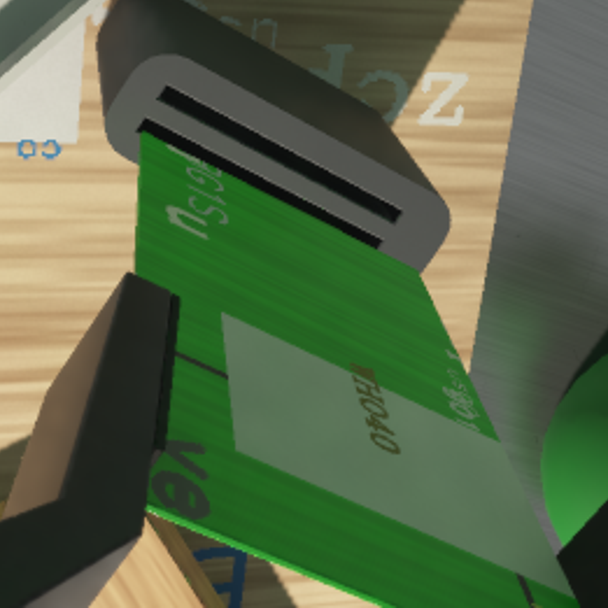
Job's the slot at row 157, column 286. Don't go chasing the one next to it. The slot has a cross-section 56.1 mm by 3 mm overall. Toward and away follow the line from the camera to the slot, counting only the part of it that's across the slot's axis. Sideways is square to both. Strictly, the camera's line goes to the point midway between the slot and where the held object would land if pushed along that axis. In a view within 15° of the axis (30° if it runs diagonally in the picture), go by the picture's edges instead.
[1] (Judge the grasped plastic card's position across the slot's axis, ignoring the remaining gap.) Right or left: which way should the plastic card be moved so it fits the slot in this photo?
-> right
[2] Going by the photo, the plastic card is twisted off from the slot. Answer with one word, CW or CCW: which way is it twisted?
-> CCW
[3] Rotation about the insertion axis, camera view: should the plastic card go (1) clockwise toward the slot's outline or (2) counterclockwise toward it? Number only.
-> 1
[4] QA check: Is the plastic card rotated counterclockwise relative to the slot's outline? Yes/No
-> Yes
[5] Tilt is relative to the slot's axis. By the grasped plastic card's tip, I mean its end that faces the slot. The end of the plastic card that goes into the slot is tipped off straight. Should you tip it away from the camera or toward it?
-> toward
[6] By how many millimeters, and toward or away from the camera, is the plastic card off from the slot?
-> 6 mm toward the camera.
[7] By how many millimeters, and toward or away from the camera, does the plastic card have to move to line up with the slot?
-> 6 mm away from the camera.
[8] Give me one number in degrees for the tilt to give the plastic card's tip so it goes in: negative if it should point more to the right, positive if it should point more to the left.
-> +4°
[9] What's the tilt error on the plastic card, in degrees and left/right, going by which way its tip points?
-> 4° right
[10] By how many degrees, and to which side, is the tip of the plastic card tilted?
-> 4° to the right
